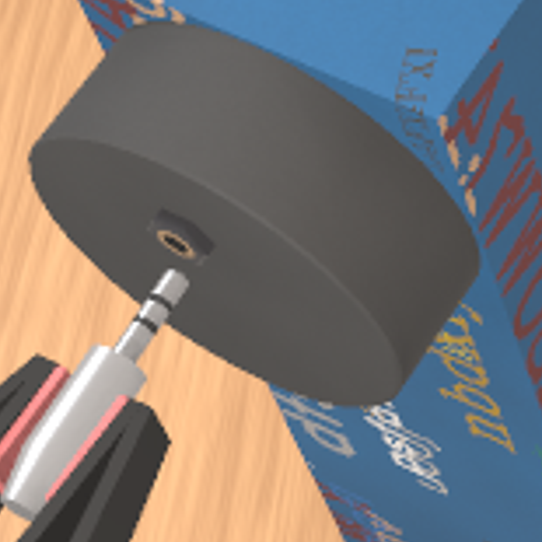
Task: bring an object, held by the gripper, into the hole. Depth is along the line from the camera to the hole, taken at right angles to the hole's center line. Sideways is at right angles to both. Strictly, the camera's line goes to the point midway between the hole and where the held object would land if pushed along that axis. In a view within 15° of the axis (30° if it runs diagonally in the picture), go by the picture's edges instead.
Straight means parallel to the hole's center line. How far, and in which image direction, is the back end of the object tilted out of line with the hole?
2° to the right

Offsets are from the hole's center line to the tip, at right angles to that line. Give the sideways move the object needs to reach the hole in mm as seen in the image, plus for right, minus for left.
-2.8 mm

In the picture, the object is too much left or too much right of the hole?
Too much right

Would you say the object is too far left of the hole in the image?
No
